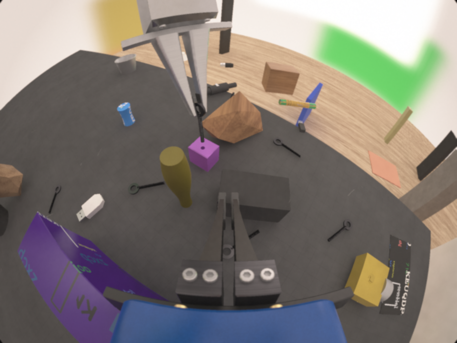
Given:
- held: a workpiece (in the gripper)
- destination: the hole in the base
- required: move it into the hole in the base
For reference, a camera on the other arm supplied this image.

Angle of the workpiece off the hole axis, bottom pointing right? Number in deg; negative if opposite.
3
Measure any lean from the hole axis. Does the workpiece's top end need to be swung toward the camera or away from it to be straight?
The top end needs to be swung toward the camera.
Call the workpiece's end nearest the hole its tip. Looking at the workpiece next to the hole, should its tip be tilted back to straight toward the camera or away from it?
Its tip should be tilted back away from the camera.
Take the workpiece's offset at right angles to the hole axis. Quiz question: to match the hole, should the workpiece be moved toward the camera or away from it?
Away from it
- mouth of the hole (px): [202, 147]
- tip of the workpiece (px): [202, 141]
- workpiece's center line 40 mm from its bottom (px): [198, 107]
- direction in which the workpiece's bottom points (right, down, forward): [0.00, 0.62, 0.78]
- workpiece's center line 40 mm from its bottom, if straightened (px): [201, 109]
